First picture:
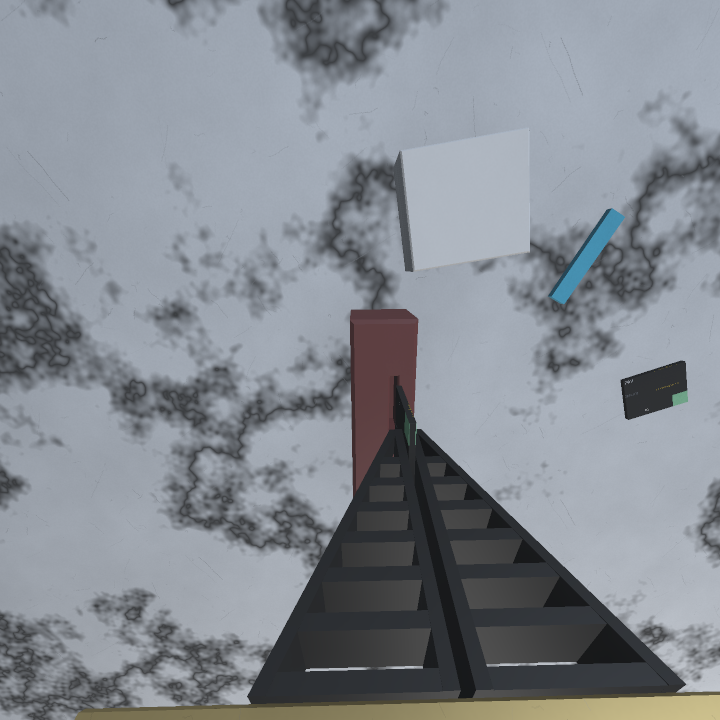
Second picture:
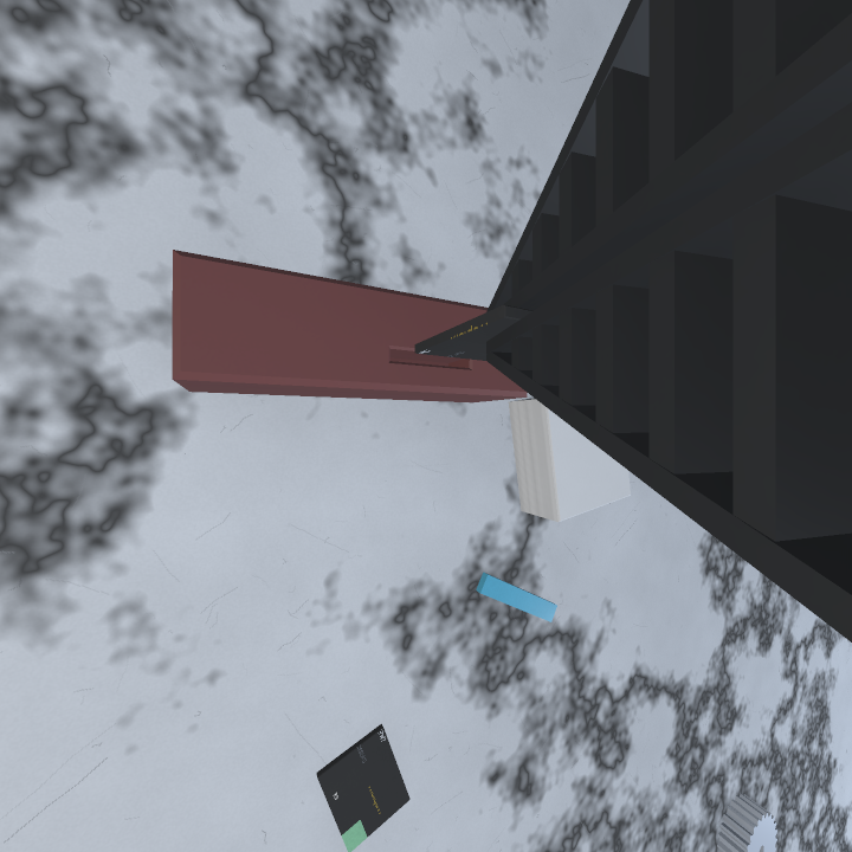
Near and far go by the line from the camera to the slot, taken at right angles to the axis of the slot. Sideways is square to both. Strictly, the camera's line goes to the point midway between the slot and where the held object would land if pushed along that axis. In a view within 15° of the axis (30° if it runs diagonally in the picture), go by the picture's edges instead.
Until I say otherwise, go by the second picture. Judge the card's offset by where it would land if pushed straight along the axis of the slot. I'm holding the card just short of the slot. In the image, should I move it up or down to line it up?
up
